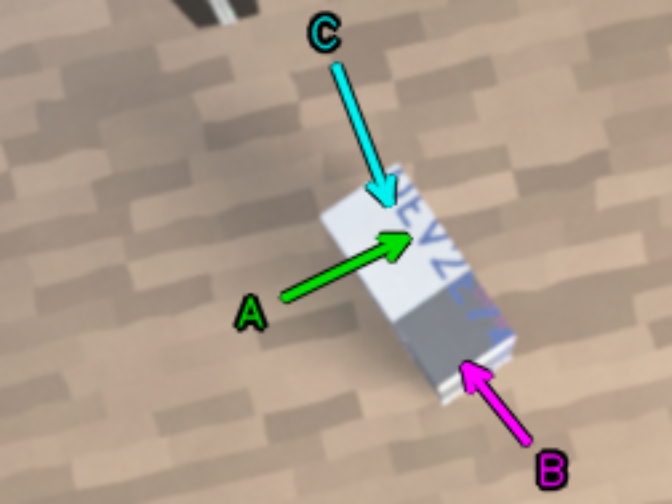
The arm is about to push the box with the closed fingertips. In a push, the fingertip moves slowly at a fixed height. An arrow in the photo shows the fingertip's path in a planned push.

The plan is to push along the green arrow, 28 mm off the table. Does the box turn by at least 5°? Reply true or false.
true
